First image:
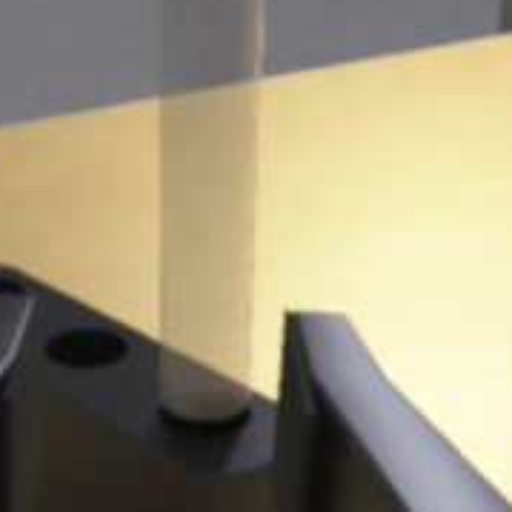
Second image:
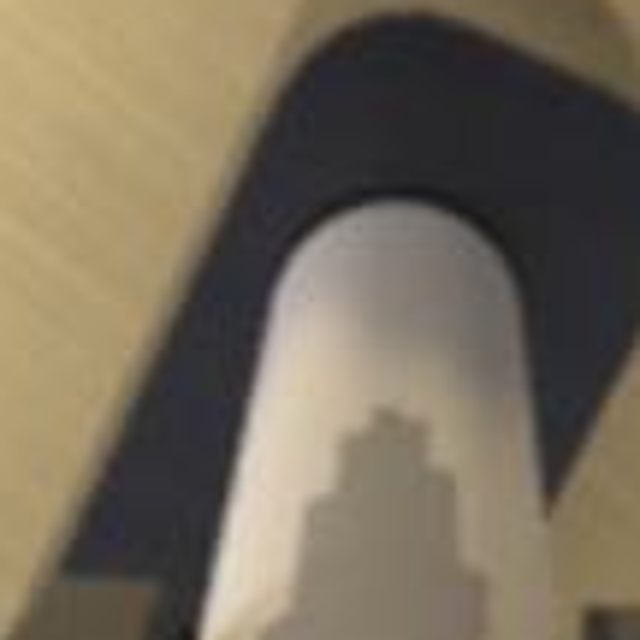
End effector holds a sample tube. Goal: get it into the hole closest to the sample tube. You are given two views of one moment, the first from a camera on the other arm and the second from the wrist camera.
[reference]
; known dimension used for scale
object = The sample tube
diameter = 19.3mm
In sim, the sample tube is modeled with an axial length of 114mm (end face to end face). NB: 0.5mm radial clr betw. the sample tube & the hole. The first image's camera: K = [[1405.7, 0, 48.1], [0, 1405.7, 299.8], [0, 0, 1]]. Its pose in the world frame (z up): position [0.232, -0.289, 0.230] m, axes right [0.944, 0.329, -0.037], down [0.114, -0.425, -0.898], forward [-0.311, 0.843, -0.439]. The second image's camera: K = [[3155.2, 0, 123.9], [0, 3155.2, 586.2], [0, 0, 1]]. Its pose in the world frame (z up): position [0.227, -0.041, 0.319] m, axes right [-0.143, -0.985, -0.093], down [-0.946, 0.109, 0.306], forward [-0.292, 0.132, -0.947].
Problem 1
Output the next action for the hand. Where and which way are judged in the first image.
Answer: It's lined up and straight, so guide it straight in.

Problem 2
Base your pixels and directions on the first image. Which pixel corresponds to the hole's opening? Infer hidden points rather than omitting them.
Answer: (204, 413)

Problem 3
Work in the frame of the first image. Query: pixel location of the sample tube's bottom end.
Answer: (204, 400)

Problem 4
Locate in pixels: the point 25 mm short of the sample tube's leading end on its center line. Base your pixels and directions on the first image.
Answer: (206, 296)

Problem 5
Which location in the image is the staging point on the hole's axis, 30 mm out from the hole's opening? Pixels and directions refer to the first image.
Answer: (206, 288)

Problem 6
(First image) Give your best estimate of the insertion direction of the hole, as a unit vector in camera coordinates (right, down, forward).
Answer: [0.04, 0.90, 0.44]

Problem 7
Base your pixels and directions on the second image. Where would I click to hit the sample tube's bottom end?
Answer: (396, 323)

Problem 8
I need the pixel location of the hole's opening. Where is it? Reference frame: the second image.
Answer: (396, 313)

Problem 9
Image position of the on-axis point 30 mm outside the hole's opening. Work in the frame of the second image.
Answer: (391, 408)

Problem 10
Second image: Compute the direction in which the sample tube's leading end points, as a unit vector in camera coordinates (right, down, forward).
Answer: [0.09, -0.30, 0.95]

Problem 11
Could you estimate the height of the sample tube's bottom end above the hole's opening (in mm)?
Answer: 3.2

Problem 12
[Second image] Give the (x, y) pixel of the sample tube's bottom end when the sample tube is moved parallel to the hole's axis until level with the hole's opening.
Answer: (396, 313)

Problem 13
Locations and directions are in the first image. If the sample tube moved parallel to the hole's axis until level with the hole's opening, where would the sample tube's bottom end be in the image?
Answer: (204, 413)
